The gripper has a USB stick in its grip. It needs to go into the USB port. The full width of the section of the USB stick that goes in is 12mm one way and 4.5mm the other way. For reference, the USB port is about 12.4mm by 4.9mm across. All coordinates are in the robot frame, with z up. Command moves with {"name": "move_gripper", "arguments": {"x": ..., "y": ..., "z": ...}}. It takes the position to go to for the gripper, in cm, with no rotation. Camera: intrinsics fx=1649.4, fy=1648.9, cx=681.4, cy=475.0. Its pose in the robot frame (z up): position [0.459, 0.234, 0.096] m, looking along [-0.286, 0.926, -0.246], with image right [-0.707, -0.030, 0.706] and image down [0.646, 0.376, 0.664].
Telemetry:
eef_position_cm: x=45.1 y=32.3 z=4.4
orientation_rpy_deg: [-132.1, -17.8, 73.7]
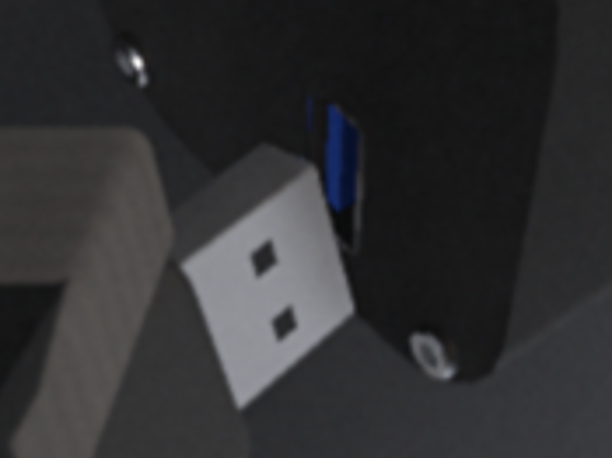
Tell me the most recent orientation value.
[-132.1, -17.8, 73.7]
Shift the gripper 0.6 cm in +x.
{"name": "move_gripper", "arguments": {"x": 45.7, "y": 32.3, "z": 4.4}}
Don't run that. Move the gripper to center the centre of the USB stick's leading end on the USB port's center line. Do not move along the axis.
{"name": "move_gripper", "arguments": {"x": 45.2, "y": 32.7, "z": 3.8}}
